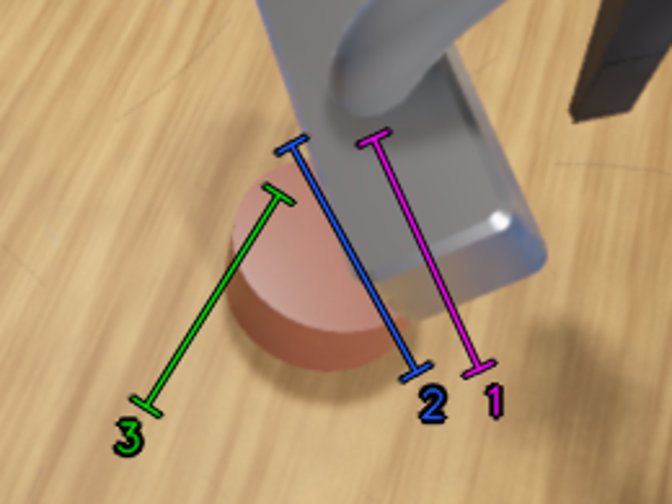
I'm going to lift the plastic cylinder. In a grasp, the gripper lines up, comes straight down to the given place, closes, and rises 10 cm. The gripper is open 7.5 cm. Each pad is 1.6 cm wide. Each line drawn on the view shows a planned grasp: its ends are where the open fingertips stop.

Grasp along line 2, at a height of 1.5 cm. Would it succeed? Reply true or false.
true
